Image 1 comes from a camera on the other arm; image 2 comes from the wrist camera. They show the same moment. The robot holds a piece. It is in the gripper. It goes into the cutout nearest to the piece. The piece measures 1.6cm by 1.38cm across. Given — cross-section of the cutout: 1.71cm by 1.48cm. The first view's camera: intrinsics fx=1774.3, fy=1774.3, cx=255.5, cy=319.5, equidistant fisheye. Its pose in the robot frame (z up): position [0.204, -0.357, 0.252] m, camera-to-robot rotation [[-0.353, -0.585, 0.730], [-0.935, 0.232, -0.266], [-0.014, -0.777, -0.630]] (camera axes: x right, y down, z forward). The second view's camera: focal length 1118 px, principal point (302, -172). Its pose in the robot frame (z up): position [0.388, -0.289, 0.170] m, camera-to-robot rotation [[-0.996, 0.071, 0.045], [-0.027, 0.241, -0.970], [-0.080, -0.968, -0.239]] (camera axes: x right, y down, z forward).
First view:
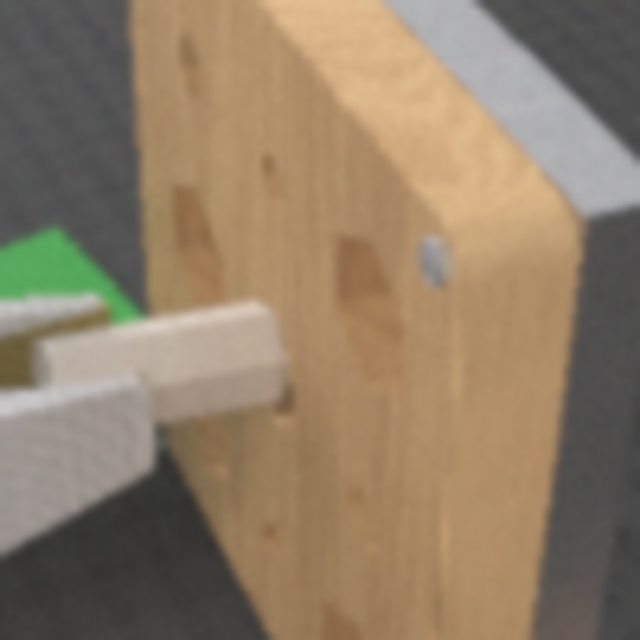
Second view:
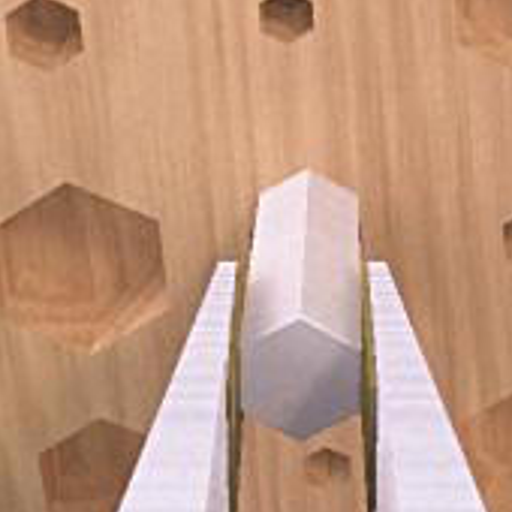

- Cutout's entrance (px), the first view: (273, 377)
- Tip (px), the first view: (270, 349)
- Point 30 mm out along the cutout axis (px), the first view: (89, 427)
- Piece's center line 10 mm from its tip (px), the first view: (208, 361)
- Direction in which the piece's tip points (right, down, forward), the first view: [0.93, -0.17, 0.31]
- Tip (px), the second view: (308, 219)
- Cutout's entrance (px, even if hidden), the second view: (307, 255)
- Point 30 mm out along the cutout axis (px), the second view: (306, 410)
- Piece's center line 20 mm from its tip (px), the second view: (304, 301)
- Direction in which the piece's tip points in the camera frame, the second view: [0.03, -0.17, 0.99]
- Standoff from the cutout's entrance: 0.7 mm
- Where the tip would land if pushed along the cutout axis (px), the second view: (308, 216)
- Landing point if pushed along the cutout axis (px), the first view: (274, 348)
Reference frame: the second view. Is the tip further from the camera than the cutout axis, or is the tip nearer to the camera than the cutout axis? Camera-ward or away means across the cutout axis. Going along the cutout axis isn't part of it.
Nearer
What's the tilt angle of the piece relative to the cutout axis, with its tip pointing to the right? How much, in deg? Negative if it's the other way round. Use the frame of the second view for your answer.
1
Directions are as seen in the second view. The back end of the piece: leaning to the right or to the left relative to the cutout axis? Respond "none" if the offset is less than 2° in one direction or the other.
none
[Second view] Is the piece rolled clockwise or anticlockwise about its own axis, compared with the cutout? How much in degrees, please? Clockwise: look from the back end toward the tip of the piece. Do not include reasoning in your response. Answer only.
5° clockwise
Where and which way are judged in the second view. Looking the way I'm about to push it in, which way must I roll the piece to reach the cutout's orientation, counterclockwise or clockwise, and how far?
Counterclockwise, 5°.
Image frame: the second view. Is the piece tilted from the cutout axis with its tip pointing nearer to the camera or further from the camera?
Further
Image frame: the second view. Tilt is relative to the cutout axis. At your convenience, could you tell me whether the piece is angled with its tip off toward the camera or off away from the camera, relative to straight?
Away
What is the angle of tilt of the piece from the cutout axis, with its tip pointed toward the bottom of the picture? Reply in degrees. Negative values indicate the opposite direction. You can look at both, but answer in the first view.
4
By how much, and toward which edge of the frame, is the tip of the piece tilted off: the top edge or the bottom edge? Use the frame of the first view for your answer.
4° toward the bottom edge
